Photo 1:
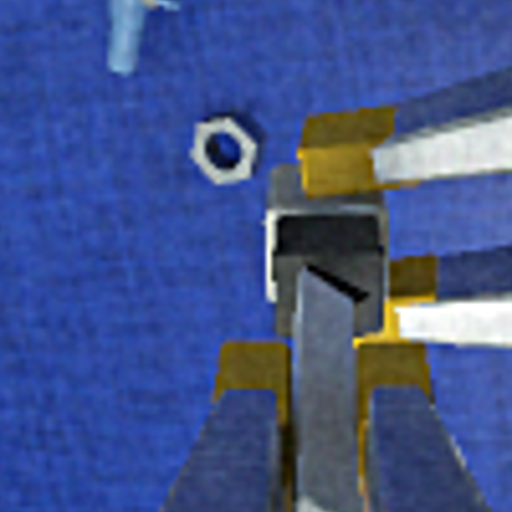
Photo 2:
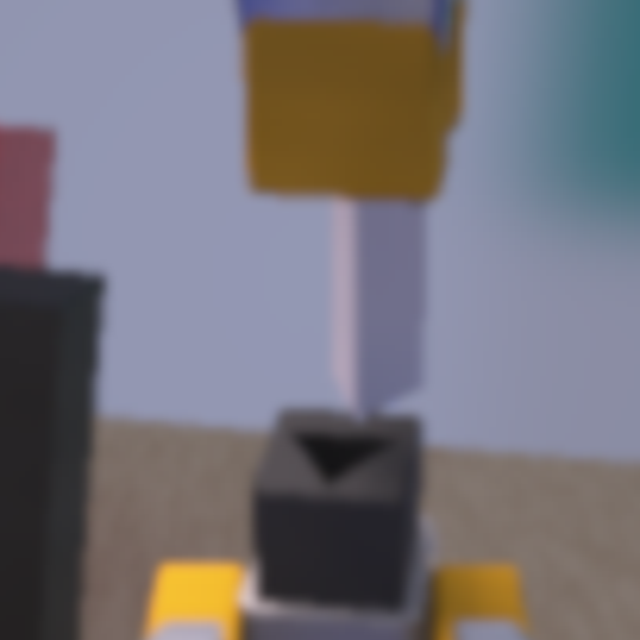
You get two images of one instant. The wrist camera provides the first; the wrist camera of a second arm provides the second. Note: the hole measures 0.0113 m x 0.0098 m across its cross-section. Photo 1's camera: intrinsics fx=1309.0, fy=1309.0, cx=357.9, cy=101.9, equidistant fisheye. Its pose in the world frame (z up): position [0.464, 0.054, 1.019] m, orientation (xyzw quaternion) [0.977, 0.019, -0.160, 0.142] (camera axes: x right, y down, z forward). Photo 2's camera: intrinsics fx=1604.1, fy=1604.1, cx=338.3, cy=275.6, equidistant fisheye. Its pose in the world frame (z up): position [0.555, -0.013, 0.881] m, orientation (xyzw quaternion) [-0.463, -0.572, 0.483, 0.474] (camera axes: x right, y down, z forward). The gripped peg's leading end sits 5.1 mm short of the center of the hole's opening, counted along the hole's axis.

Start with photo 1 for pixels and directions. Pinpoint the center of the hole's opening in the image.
(328, 296)
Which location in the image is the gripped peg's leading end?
(316, 295)
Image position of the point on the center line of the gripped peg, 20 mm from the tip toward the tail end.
(316, 366)
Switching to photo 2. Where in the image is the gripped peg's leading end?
(371, 397)
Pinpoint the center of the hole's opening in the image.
(339, 449)
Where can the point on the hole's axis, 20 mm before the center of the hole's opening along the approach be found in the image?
(336, 261)
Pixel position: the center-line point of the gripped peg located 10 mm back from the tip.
(371, 303)
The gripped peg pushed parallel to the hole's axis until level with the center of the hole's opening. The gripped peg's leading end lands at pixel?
(371, 442)
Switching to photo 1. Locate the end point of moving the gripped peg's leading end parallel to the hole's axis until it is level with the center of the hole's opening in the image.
(316, 279)
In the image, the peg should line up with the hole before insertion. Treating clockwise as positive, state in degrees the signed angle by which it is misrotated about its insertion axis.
+8°
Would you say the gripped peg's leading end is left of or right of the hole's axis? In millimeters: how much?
2 mm left
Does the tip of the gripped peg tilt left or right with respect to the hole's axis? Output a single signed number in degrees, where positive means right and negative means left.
0
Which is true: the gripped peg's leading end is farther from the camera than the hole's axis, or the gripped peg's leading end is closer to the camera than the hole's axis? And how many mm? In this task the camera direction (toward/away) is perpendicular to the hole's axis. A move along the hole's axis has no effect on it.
3 mm closer
